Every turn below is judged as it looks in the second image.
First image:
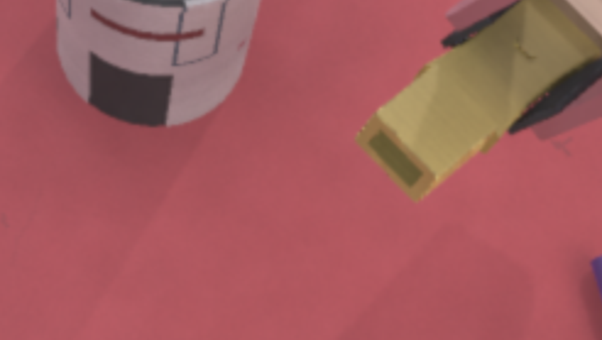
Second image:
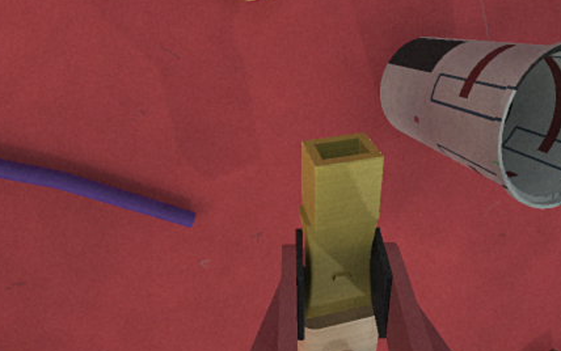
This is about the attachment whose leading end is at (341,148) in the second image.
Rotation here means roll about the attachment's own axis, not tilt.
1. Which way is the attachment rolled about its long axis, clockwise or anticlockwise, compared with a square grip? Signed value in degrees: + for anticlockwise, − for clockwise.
+13
